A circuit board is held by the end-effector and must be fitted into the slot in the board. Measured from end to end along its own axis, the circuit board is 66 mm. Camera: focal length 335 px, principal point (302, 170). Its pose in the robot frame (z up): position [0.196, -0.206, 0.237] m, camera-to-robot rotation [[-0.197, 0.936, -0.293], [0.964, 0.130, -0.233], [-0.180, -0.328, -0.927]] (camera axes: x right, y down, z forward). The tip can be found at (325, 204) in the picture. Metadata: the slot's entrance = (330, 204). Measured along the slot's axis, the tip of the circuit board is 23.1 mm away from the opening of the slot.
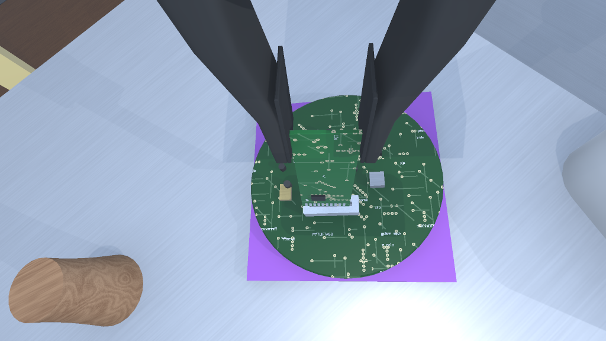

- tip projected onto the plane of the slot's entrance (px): (330, 214)
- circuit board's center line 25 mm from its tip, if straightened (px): (318, 190)

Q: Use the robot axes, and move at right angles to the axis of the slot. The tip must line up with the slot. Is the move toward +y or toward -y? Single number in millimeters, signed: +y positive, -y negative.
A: -1.1

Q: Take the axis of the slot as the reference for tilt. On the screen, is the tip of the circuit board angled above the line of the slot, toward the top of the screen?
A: No

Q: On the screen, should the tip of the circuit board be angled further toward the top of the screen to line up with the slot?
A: Yes

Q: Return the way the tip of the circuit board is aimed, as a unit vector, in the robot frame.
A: [0.13, -0.09, -0.99]

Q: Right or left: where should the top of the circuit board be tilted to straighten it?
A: left

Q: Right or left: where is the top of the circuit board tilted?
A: right

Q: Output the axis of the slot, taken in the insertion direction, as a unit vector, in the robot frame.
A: [0.00, 0.00, -1.00]

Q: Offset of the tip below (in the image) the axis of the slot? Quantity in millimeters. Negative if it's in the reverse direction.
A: 5.7

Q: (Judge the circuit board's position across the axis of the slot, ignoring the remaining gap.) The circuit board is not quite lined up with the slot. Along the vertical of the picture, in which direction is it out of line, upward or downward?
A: Downward

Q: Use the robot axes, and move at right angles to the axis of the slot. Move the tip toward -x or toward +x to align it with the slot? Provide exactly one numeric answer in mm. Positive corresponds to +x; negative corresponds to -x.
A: -5.6

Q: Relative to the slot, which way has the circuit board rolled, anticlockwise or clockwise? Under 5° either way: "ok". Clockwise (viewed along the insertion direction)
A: ok

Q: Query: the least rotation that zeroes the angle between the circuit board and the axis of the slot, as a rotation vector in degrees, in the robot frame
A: [5, 8, 0]
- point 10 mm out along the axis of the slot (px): (328, 200)
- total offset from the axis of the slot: 5.7 mm
